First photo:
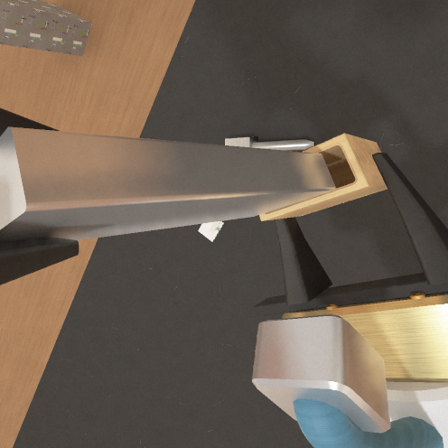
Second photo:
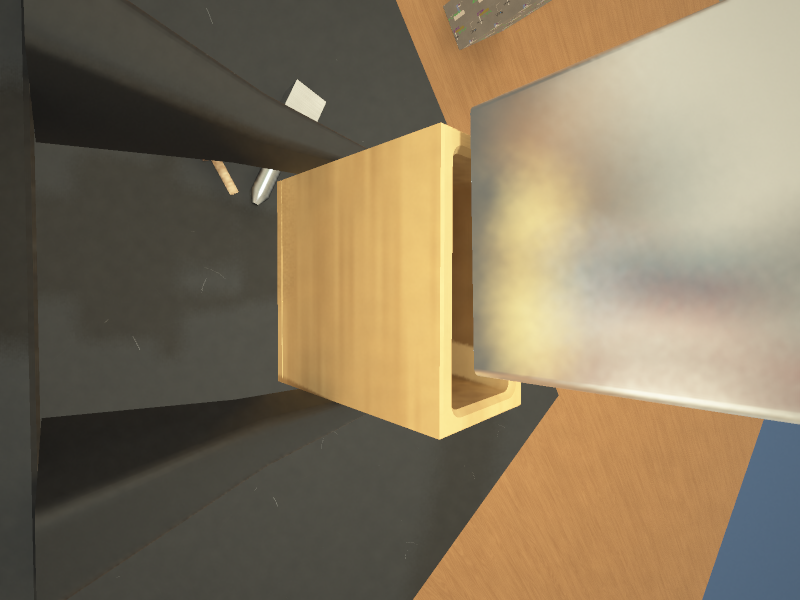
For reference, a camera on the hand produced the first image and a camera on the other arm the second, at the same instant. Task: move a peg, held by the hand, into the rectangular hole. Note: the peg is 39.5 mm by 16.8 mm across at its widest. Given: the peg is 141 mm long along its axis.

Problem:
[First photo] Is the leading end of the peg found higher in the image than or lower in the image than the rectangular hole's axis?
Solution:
lower
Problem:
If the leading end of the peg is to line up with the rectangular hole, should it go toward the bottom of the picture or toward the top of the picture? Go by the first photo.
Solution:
up
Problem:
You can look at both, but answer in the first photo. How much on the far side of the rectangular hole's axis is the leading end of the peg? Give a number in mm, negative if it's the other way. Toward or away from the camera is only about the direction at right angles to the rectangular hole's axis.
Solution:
5
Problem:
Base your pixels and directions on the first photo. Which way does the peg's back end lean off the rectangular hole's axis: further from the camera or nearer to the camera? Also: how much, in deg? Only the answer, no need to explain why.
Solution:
2° further
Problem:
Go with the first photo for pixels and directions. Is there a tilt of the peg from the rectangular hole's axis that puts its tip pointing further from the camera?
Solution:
no
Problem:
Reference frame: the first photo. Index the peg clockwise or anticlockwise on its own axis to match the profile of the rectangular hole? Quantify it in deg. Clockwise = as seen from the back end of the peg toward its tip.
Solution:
1° anticlockwise
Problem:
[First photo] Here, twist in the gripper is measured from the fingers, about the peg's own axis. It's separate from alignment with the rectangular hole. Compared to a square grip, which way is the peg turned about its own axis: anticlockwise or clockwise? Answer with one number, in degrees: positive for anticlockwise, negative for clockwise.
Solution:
20
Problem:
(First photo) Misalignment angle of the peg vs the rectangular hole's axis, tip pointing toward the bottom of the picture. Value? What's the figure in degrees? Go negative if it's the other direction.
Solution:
-1
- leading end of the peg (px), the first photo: [283, 187]
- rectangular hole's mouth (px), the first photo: [298, 180]
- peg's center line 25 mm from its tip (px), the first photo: [255, 188]
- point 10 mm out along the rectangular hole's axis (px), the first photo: [289, 180]
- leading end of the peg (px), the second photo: [503, 244]
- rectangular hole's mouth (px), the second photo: [487, 282]
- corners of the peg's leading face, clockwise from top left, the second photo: [470, 103], [527, 136], [531, 363], [474, 377]
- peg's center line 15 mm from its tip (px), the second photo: [602, 232]
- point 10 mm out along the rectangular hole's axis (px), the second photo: [545, 282]
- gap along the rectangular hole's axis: 3 mm
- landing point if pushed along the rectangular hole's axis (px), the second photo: [485, 246]
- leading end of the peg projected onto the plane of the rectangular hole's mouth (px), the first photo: [286, 187]
